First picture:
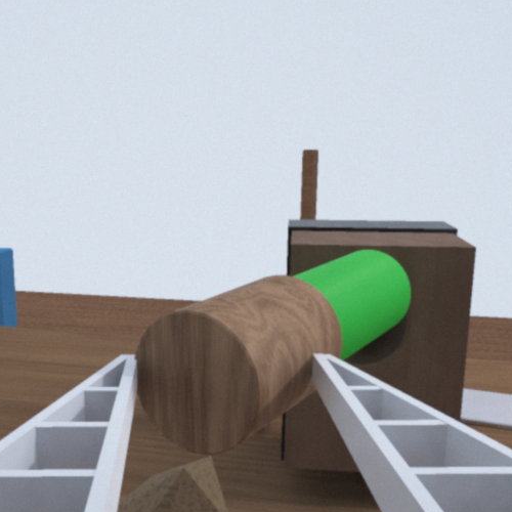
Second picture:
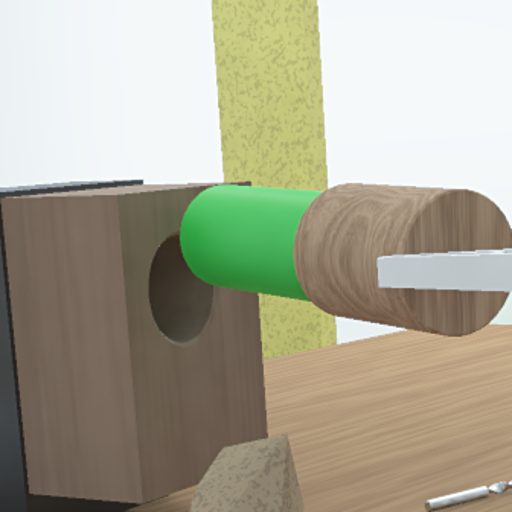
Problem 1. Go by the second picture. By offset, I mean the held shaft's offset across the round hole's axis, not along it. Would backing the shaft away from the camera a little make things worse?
No

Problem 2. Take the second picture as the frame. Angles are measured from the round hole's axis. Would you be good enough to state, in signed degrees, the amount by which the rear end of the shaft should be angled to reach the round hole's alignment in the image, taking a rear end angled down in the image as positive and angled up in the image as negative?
-4°

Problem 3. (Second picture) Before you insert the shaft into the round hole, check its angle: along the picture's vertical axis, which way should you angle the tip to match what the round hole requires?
Down

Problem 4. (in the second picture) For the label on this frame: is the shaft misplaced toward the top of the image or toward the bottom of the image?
Top

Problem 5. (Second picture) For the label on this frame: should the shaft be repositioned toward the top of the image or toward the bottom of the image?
Bottom

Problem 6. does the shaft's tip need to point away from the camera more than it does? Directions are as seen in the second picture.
no

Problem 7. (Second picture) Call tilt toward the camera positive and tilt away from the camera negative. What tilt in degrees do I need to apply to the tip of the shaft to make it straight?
+25°
